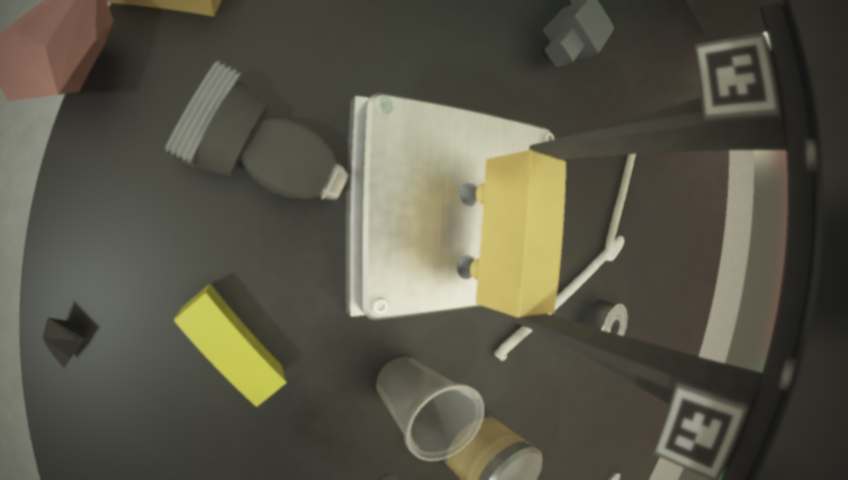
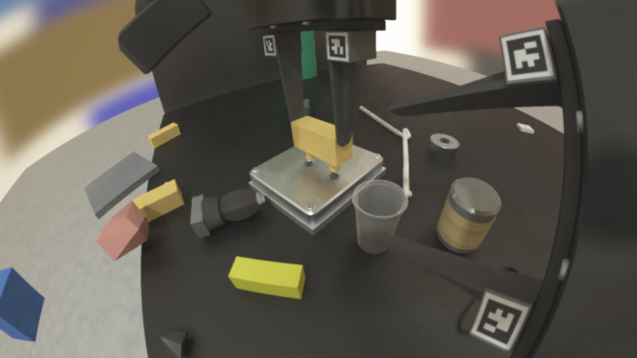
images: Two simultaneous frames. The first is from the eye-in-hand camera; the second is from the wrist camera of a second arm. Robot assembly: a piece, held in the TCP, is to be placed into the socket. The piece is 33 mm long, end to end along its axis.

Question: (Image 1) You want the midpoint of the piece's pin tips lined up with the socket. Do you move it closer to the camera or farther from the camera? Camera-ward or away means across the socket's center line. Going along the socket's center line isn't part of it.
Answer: closer

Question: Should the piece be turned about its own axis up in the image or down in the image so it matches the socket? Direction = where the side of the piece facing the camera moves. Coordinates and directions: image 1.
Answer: down

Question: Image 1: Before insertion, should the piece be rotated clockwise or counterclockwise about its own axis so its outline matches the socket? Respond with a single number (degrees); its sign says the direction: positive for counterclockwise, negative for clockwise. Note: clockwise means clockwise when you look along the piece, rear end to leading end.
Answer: 4

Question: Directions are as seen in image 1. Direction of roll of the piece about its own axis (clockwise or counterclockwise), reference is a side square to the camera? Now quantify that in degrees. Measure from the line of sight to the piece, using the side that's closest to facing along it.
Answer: 2° clockwise

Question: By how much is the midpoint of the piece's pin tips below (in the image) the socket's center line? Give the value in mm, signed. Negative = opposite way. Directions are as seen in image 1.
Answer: -0.3

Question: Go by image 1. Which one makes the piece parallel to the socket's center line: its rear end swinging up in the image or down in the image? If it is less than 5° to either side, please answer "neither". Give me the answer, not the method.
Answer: neither
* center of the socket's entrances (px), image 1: (468, 230)
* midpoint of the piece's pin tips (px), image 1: (481, 231)
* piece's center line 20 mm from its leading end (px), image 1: (517, 233)
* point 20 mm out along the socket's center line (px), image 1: (502, 234)
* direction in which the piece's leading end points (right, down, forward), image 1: [-0.48, -0.05, 0.88]
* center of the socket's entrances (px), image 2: (320, 169)
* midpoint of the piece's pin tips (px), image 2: (322, 162)
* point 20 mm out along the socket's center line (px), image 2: (319, 148)
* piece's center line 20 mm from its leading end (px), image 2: (320, 141)
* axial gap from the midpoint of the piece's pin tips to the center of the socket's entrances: 4.8 mm
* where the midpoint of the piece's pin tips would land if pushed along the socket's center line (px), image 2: (323, 167)
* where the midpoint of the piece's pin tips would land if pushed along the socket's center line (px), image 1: (474, 230)

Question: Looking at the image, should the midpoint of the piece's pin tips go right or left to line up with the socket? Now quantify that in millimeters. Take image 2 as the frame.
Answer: 1.9 mm left
